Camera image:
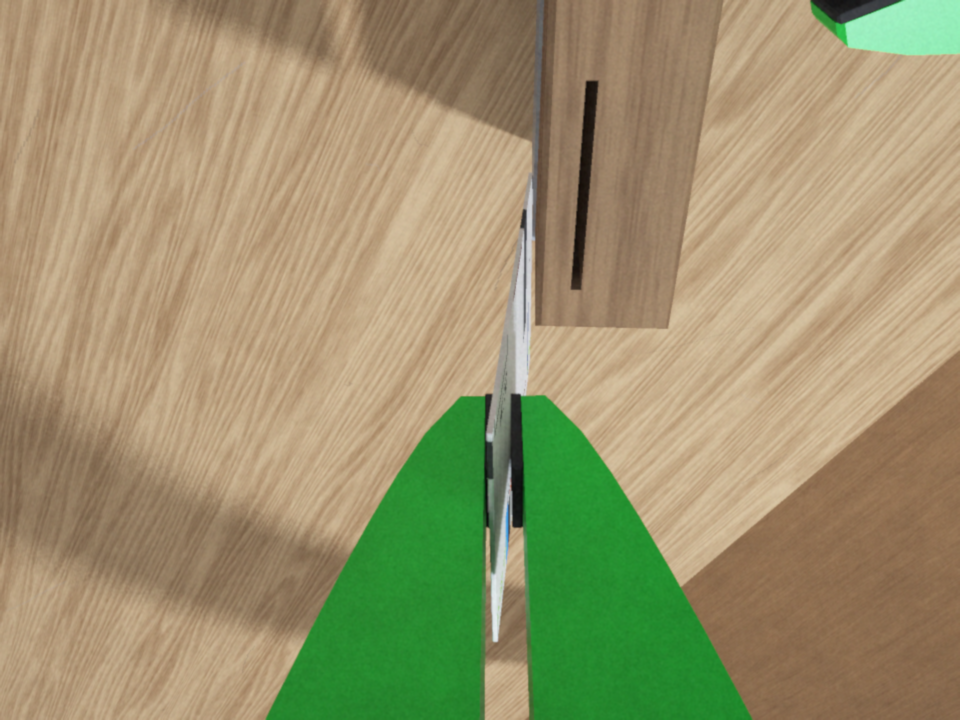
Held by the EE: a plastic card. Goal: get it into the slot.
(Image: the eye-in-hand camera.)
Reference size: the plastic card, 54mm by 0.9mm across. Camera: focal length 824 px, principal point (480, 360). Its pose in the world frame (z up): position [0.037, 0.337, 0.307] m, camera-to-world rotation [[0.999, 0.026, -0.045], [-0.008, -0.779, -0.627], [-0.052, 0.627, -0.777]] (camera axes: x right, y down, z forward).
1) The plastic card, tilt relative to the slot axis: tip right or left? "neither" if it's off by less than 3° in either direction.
Right
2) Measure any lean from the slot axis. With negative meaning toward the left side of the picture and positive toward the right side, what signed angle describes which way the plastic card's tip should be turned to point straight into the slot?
-4°
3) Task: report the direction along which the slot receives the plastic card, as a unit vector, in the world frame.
[0.00, 0.00, -1.00]
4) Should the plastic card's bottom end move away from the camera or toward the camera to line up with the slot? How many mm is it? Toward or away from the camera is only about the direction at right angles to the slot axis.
15.6 mm toward
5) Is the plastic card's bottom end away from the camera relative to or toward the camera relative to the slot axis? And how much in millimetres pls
15.6 mm away
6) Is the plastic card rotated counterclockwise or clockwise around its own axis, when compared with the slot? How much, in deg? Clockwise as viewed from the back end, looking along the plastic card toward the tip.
1° counterclockwise
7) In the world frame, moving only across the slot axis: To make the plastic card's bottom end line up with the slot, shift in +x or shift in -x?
+x
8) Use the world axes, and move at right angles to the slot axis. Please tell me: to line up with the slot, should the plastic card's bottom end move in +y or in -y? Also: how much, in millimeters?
16.7 mm +y
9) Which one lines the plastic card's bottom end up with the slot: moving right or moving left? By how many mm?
13.9 mm right
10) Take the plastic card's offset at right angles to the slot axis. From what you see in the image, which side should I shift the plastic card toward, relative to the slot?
The right
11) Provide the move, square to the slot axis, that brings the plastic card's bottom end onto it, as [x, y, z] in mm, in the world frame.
[12.6, 16.7, 0.0]
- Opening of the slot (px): (583, 194)
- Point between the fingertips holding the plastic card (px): (503, 423)
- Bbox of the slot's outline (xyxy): [570, 80, 598, 290]
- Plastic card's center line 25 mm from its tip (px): (521, 332)
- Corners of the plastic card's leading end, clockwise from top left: (528, 177), (532, 177), (530, 353), (526, 353)
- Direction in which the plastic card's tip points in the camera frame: [0.12, -0.62, 0.77]
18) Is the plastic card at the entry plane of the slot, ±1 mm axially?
No
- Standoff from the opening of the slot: 9.6 mm
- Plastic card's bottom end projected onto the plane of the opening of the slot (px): (529, 252)
